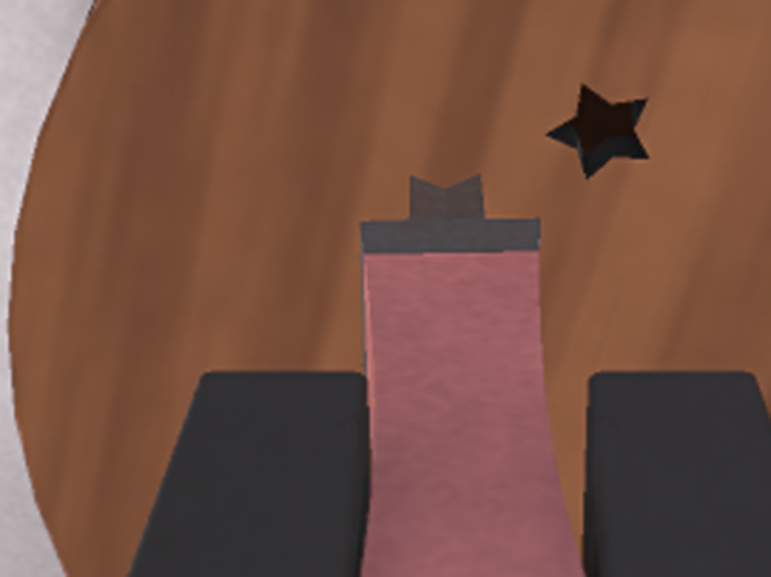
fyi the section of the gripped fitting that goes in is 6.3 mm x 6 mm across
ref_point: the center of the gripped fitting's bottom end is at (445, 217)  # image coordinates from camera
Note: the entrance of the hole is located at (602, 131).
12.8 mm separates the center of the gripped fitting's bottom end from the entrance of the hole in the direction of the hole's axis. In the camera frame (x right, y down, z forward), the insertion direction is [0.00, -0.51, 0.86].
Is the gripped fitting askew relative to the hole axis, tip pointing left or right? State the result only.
left

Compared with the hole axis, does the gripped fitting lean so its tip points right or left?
left

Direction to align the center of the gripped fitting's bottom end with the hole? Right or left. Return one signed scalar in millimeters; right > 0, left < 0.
9.3

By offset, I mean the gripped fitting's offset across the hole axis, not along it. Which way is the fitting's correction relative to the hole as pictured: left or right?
Right

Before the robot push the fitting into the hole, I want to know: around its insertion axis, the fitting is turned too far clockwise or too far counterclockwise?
Too far counterclockwise

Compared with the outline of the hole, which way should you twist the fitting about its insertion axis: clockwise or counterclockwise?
Twist it clockwise.

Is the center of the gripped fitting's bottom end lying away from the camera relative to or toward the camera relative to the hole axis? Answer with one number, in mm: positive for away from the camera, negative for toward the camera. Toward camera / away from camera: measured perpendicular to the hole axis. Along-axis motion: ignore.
-1.7

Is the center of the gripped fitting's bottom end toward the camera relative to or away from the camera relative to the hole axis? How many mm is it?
1.7 mm toward

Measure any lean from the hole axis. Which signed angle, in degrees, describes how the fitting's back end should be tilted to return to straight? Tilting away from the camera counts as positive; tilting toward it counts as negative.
+7°

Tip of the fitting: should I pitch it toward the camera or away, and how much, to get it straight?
Toward, 7°
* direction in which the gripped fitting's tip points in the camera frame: [-0.04, -0.41, 0.91]
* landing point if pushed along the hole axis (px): (448, 112)
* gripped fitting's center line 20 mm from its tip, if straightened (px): (438, 430)
